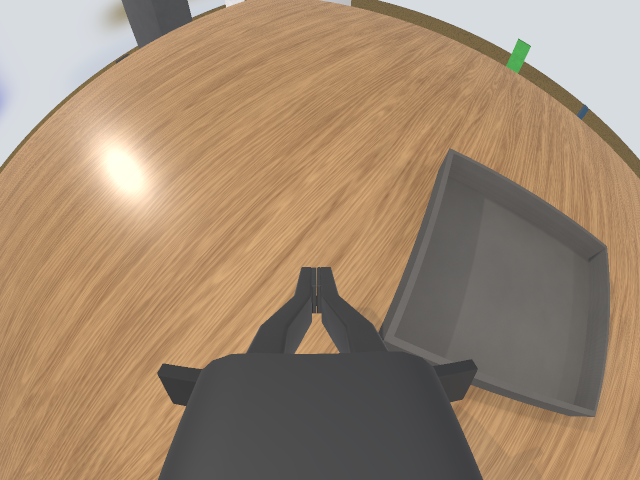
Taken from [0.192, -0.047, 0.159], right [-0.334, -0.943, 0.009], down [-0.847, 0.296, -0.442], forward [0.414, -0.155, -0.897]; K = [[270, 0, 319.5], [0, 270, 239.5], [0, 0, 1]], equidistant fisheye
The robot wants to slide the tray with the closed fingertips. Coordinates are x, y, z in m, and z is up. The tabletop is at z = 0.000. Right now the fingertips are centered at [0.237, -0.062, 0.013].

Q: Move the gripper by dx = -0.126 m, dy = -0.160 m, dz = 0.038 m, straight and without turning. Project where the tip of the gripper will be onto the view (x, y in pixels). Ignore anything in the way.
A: [613, 341]

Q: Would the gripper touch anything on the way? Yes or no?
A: Yes

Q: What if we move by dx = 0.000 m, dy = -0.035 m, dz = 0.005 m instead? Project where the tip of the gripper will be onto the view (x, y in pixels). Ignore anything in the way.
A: [374, 258]

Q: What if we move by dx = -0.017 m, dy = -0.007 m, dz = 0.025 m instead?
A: [342, 291]

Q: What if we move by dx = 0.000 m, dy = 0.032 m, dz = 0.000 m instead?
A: [261, 297]
